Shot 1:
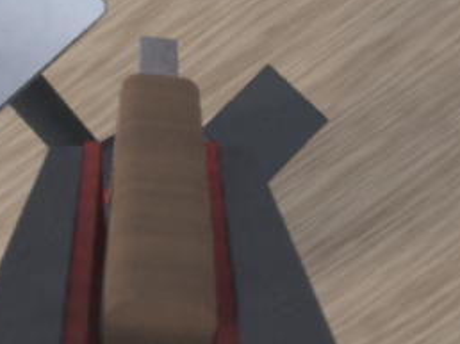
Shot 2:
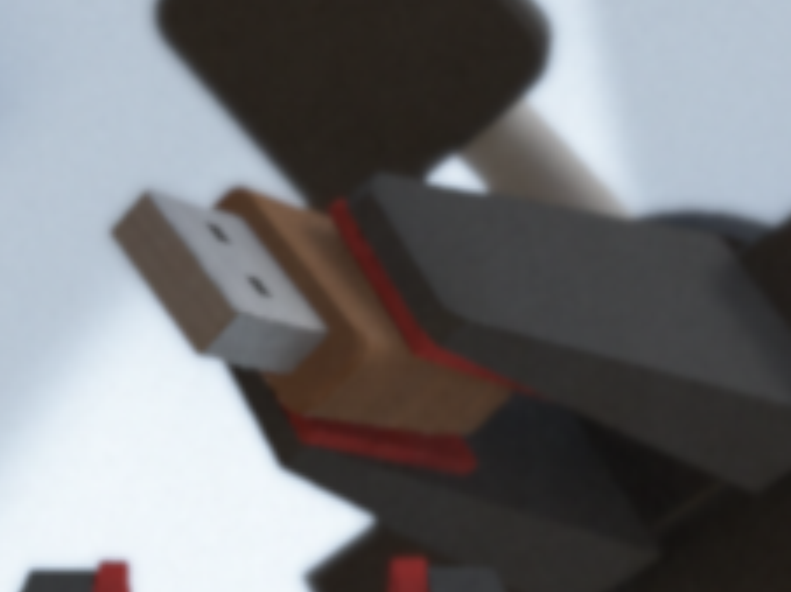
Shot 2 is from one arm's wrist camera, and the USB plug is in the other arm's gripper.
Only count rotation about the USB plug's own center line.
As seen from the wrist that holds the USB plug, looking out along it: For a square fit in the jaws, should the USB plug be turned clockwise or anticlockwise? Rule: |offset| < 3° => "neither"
Anticlockwise

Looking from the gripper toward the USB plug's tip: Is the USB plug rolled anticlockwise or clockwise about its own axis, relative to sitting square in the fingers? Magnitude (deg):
Clockwise, 7°

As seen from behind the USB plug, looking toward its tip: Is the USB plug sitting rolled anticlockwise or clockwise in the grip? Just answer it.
Clockwise

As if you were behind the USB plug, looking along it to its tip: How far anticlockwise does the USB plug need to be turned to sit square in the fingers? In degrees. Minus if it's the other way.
7
